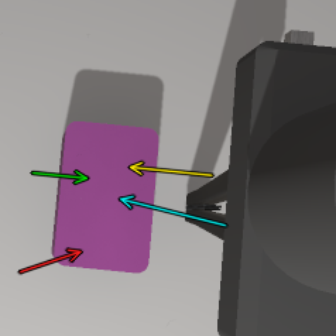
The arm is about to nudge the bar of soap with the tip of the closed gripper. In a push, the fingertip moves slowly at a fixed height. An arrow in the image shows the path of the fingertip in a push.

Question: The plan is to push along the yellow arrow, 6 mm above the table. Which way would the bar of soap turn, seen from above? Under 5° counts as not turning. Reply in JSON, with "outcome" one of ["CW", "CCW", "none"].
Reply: {"outcome": "CCW"}
